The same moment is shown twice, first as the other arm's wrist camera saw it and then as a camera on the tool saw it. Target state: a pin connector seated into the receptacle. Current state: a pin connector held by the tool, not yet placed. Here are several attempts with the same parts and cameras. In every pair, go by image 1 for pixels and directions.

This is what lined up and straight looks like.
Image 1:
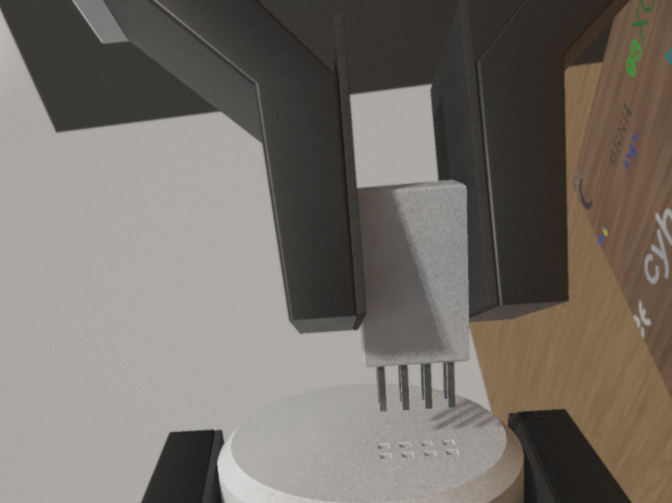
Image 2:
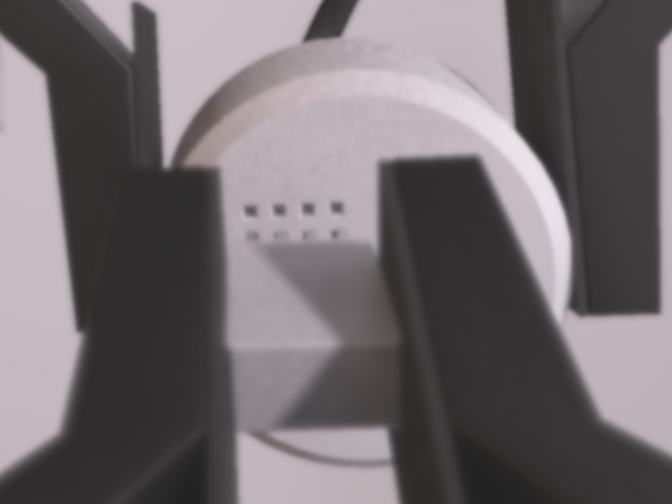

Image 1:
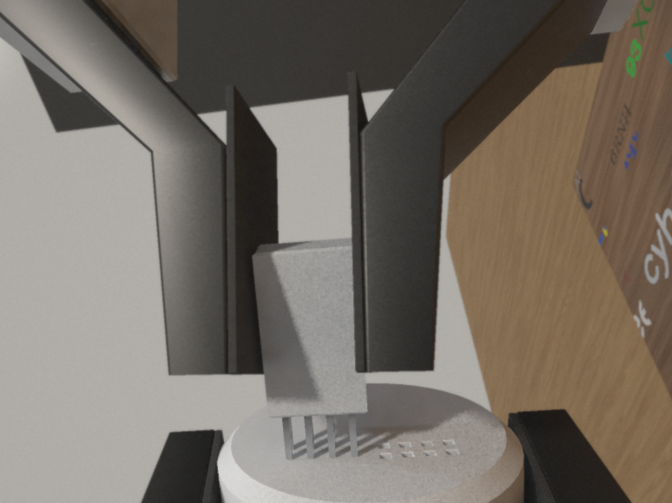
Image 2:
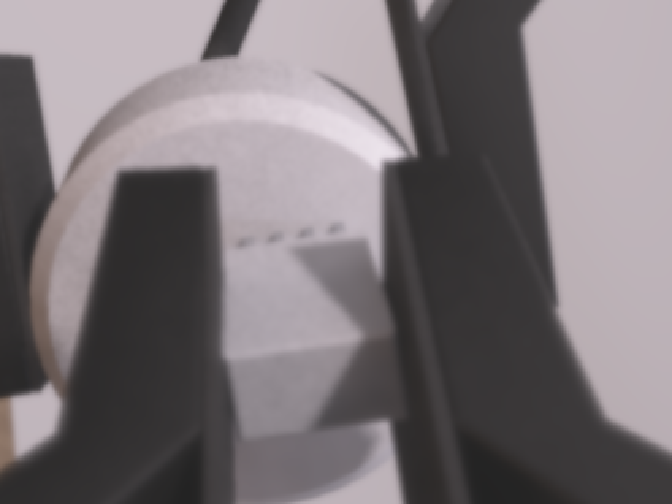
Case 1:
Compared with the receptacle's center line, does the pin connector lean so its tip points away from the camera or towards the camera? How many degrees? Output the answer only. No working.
0°

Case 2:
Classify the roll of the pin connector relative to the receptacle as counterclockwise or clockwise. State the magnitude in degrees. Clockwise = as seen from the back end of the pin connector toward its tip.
1° clockwise

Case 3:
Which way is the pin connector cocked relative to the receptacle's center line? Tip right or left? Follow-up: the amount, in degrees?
0°

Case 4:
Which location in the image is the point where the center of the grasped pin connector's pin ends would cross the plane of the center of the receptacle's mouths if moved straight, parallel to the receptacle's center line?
[321, 452]

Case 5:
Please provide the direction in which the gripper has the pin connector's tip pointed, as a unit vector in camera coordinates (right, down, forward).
[0.09, 0.96, 0.25]

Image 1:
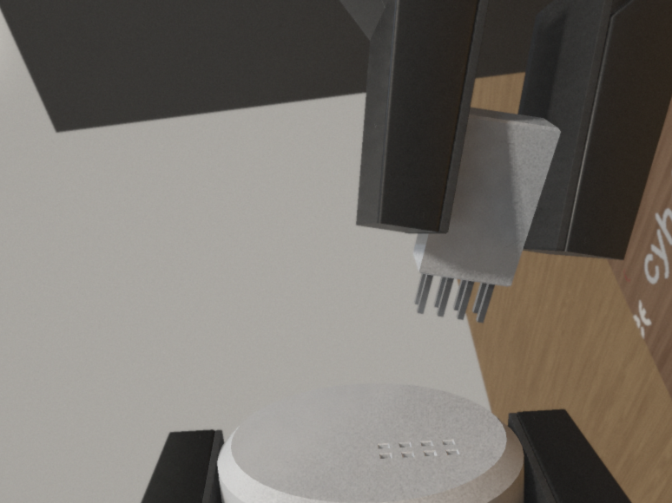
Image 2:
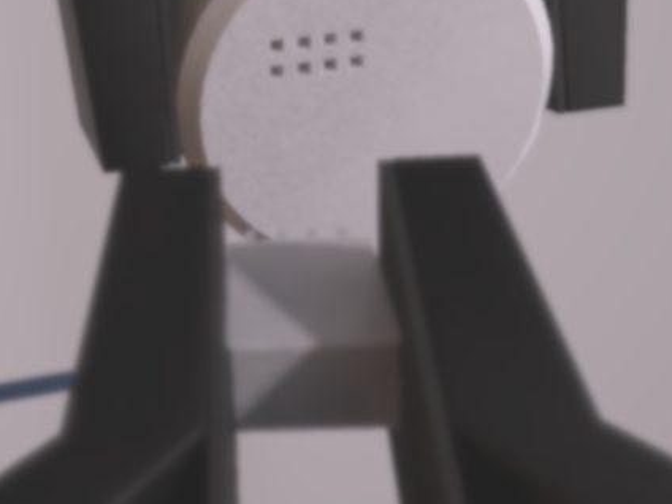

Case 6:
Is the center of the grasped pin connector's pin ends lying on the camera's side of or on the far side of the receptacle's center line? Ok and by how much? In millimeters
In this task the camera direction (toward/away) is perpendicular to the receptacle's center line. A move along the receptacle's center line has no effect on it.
12 mm to the far side

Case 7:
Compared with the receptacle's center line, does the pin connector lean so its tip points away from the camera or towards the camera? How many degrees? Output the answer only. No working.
10° away

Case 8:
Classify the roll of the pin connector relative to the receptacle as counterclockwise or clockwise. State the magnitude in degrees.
0°

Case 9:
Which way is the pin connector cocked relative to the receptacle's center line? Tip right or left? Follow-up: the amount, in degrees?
15° left

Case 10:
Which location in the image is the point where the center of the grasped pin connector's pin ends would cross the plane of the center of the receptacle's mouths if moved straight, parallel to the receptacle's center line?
[450, 407]

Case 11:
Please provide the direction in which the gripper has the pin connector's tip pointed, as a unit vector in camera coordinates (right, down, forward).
[-0.14, 0.88, 0.45]
